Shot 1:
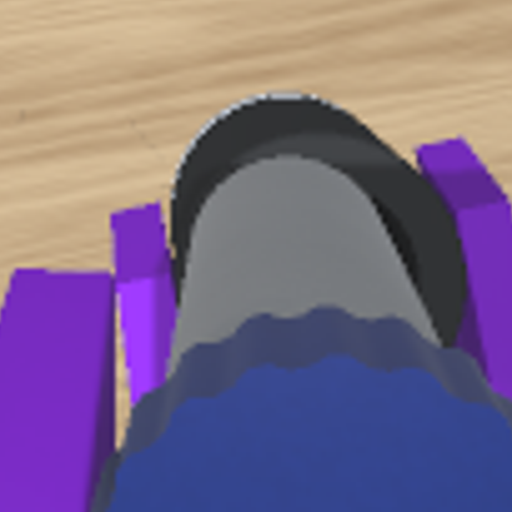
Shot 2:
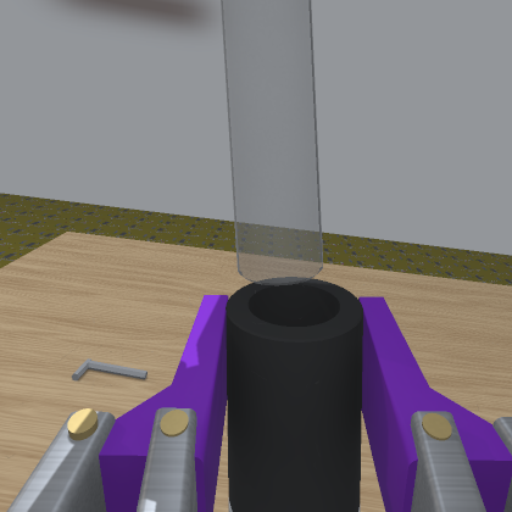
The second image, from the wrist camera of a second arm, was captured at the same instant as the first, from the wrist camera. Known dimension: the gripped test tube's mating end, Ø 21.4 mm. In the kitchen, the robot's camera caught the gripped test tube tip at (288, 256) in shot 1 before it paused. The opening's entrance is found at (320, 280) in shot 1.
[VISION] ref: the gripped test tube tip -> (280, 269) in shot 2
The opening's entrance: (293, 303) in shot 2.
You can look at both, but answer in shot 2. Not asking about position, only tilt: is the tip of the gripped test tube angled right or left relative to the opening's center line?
right

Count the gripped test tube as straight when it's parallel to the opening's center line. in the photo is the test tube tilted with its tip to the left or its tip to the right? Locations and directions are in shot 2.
right

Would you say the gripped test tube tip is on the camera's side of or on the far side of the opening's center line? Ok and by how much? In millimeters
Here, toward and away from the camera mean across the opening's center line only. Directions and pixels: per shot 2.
4.4 mm to the far side

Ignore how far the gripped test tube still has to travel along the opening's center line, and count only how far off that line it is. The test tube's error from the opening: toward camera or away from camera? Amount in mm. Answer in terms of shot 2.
Away from camera, 4.4 mm.
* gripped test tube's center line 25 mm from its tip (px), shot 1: (295, 303)
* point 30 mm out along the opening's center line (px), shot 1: (350, 341)
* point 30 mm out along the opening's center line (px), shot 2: (294, 180)
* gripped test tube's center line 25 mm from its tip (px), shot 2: (275, 170)
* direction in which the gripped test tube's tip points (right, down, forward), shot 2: [0.05, 0.99, 0.08]
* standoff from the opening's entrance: 6.6 mm
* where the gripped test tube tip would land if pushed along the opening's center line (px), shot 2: (280, 295)
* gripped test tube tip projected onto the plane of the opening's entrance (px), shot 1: (284, 245)

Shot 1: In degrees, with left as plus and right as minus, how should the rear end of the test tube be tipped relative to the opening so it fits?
-3°

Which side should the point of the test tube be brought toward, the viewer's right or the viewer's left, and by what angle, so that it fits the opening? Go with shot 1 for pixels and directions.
The viewer's left, 3°
